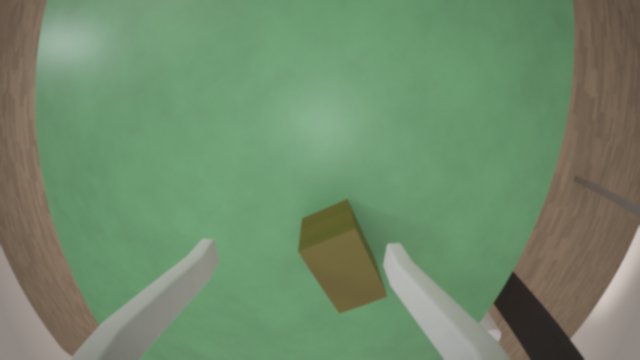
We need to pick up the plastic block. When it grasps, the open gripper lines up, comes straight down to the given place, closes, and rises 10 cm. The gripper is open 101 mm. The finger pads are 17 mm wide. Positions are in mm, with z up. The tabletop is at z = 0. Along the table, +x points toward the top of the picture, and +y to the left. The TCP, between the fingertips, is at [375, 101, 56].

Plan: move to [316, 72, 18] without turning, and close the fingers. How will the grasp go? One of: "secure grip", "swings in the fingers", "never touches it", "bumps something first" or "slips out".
slips out

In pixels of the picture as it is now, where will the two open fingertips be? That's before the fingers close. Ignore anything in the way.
[279, 283] and [398, 281]

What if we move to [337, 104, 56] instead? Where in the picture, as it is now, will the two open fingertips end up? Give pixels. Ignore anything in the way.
[224, 294] and [372, 299]

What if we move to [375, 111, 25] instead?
[218, 226] and [359, 230]
